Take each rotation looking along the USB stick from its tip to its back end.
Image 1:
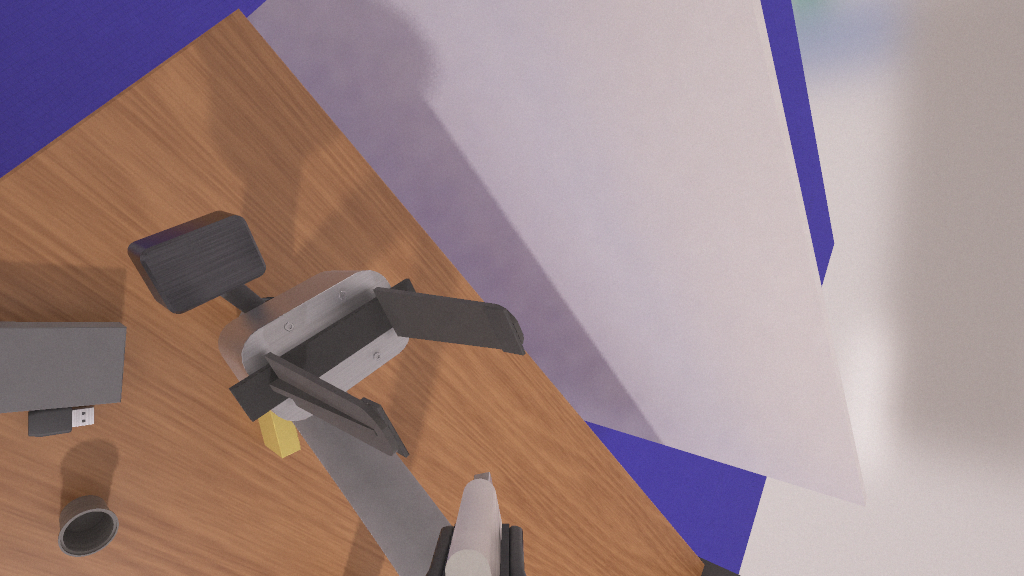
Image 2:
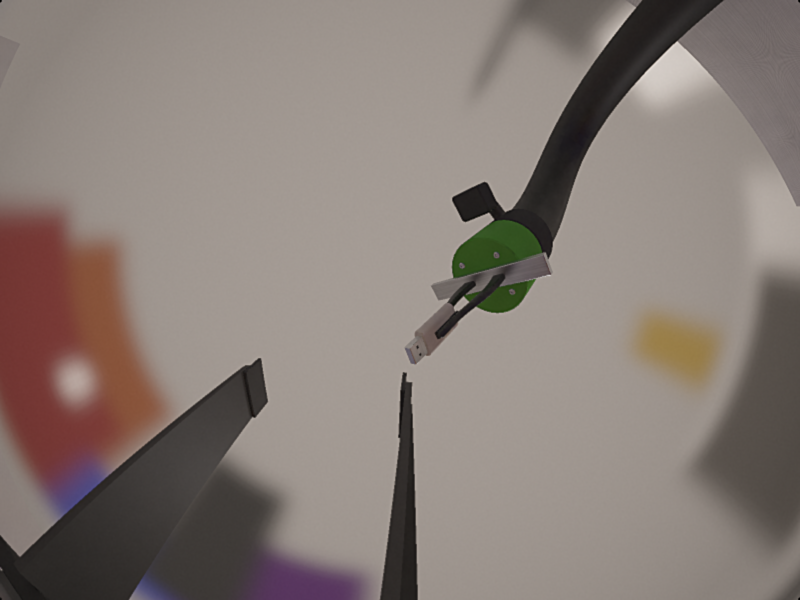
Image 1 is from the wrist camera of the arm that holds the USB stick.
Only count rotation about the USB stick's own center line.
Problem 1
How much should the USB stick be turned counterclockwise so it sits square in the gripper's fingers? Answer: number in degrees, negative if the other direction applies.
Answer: 11
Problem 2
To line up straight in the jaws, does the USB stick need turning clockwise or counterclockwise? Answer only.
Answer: counterclockwise
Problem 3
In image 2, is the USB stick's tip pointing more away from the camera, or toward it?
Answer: toward
